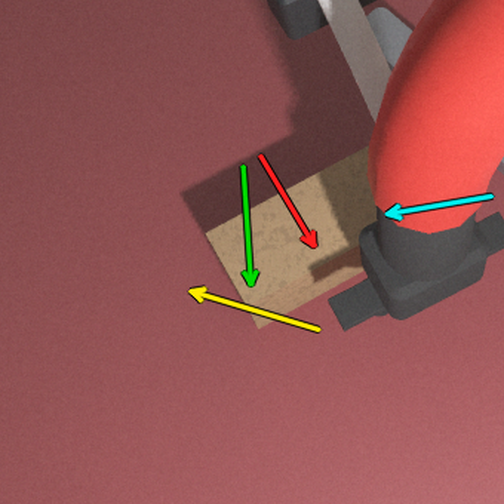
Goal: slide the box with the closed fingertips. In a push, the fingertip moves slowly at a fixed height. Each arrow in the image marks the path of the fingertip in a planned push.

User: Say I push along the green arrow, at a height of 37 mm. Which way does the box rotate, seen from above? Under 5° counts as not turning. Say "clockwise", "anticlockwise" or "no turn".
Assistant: anticlockwise
